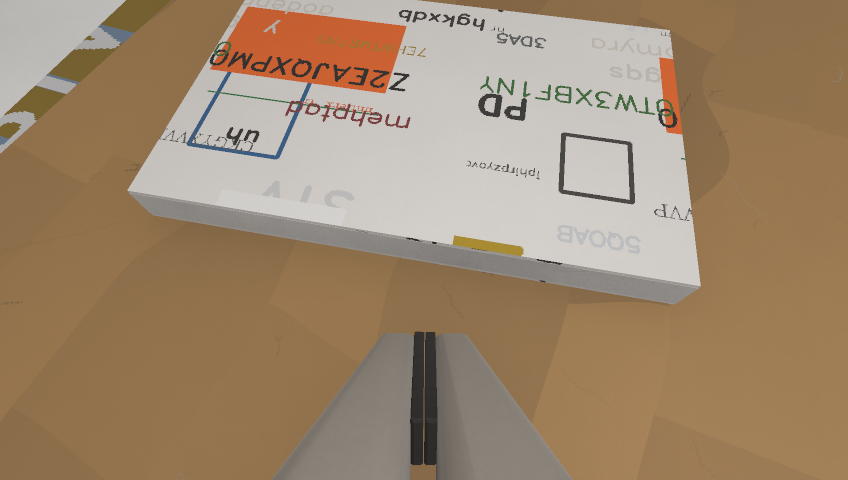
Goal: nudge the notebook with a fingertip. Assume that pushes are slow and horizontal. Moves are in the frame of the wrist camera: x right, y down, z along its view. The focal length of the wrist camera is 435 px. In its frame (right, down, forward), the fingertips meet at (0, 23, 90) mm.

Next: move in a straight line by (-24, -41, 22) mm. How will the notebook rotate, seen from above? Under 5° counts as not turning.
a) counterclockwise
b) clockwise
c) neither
b

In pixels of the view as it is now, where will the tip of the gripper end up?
(329, 170)

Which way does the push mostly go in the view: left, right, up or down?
up
